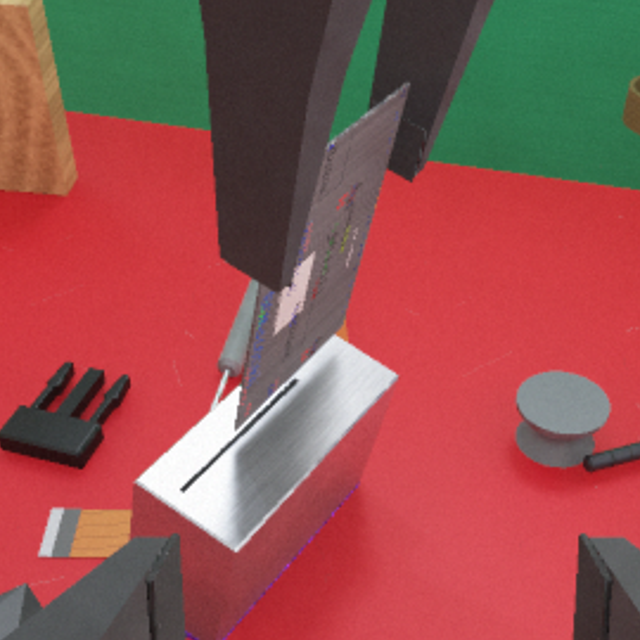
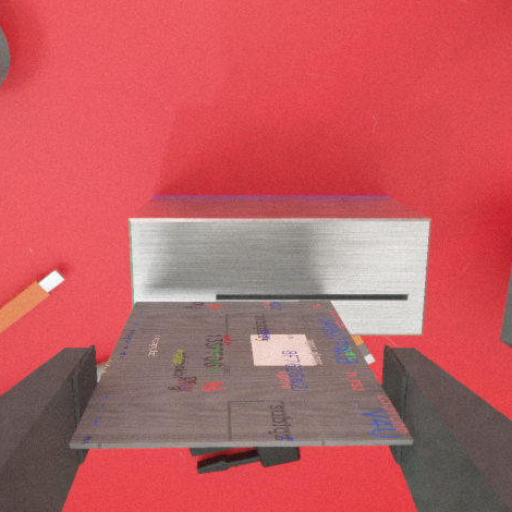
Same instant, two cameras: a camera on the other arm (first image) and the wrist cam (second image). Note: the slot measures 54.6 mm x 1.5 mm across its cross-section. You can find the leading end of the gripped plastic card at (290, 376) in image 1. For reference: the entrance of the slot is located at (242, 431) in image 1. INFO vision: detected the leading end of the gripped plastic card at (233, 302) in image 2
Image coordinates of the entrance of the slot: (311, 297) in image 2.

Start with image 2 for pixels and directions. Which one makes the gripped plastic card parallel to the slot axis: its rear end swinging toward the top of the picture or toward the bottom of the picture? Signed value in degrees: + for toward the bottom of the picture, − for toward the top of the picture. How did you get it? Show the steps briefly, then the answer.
Tip at (233, 302)
50 mm back along its center line: (237, 365)
If it were straight, that would be at (231, 365)
The difference has a component of 0.1 px toward the bottom of the picture
At about 4.54 px/mm, that's 0.1 / 4.54 = 0.0 mm
Its rear end leans asin(0.0 / 50) = 0° that way
=> 0

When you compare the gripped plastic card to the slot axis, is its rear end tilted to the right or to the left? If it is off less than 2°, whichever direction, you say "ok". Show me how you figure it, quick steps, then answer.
Tip at (233, 302)
50 mm back along its center line: (237, 365)
If it were straight, that would be at (231, 365)
The difference has a component of 6.1 px to the right
At about 4.82 px/mm, that's 6.1 / 4.82 = 1.3 mm
Its rear end leans asin(1.3 / 50) = 1° that way, so its tip points to the left
=> ok

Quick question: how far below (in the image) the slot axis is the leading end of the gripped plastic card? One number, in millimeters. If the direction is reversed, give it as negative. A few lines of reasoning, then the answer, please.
Tip at (233, 302), slot at (311, 297)
Gap along the axis ≈ 5.3 mm
Pushed straight in, it lands at (233, 297)
Its miss has a component of 0.3 px toward the bottom of the picture
Scale that way ≈ 3.39 px/mm
Offset = 0.3 / 3.39 = 0.1 mm
=> 0.1

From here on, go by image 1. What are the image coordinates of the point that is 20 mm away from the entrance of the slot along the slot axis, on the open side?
(252, 385)

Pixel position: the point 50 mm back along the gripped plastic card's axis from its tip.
(320, 248)

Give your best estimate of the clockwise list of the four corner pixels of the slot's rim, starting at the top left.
(180, 487), (293, 379), (298, 381), (185, 490)

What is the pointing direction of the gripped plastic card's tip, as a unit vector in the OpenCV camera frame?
[-0.22, 0.57, 0.79]

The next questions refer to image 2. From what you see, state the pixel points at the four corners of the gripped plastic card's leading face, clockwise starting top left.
(140, 301), (325, 300), (325, 303), (141, 304)

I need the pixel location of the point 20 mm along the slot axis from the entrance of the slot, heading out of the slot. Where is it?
(319, 317)

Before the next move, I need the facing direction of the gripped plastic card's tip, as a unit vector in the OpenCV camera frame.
[-0.03, -0.26, 0.96]

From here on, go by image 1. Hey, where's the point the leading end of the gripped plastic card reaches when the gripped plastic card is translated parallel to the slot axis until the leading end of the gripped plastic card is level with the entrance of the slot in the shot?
(287, 387)
